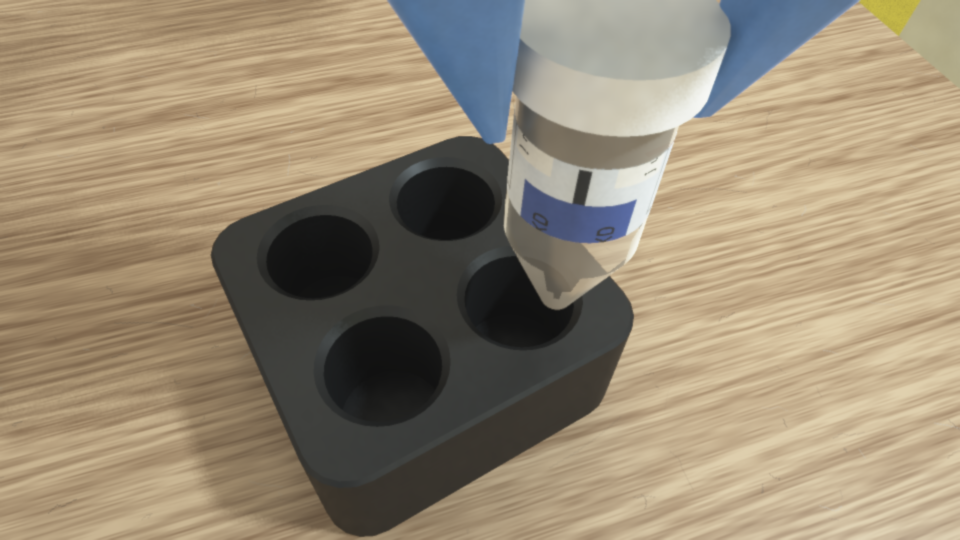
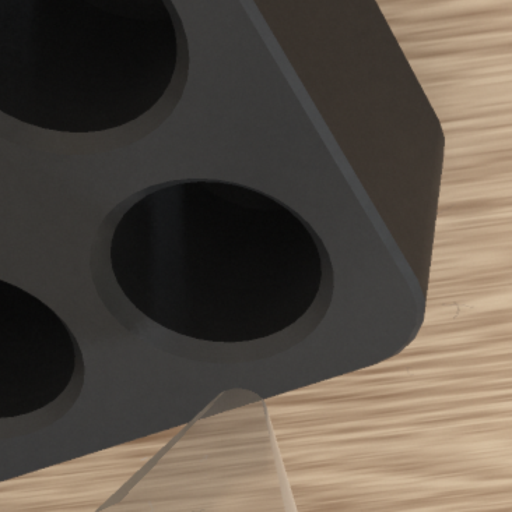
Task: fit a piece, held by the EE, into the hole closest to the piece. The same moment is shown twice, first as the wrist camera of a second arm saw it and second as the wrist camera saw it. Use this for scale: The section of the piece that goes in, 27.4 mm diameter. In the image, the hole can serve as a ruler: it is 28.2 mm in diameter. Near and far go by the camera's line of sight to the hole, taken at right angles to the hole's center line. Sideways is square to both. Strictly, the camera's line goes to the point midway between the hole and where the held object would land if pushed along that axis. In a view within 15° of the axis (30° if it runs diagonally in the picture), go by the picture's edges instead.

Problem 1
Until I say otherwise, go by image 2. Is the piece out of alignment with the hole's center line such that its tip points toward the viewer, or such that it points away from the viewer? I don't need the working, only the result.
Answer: away

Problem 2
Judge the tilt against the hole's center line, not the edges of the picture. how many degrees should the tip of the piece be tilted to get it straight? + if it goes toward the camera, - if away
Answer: +2°

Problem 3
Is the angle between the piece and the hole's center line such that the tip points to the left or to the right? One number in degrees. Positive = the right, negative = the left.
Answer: 0

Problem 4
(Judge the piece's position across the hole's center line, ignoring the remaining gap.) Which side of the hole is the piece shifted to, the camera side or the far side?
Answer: The far side, 7.9 mm.

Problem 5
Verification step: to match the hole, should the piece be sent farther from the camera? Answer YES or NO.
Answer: NO

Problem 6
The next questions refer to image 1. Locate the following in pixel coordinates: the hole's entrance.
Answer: (519, 295)

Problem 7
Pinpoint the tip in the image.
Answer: (555, 297)

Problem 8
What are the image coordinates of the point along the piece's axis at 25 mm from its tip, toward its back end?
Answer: (571, 223)

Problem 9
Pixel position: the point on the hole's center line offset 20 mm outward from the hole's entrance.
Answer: (526, 246)

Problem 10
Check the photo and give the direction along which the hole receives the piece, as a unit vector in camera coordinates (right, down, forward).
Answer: [-0.02, 0.60, 0.80]

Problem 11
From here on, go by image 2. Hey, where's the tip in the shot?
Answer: (239, 408)

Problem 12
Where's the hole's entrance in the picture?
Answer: (213, 275)

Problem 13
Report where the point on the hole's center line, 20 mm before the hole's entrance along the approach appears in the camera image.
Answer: (169, 391)

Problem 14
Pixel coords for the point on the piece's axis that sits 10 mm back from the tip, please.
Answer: (221, 472)

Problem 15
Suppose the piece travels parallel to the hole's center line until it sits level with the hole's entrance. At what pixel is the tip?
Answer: (262, 332)

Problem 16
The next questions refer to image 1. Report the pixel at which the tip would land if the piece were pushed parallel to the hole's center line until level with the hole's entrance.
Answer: (549, 327)

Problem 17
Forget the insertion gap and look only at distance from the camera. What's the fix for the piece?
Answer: Move it away from the camera.

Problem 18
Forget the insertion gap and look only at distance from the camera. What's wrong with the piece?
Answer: Too close to the camera.

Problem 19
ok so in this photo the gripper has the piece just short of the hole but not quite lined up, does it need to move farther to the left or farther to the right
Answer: farther to the left

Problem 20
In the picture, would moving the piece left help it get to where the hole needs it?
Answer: Yes
